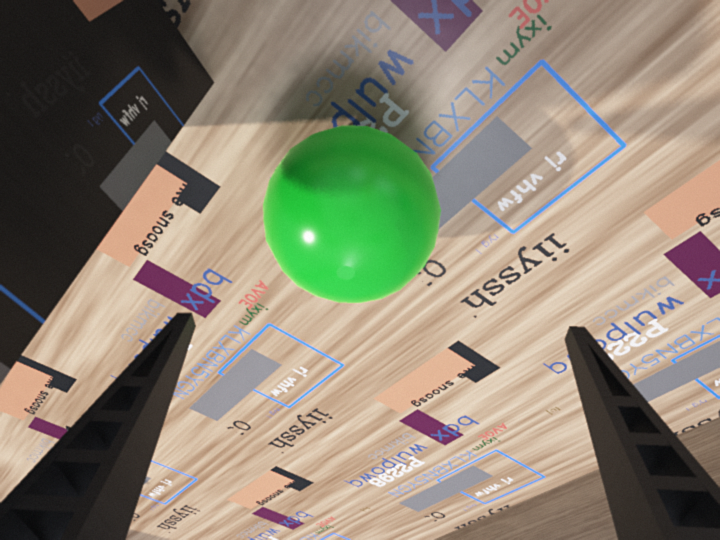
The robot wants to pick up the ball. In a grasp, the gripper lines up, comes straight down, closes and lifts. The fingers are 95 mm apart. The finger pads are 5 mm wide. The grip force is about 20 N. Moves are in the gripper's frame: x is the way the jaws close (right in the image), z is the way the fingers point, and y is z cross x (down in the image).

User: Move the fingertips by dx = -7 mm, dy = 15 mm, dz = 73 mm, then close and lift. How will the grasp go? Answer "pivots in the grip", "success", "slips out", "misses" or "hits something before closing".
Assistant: success

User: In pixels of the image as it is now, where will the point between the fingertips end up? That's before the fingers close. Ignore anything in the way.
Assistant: (364, 214)
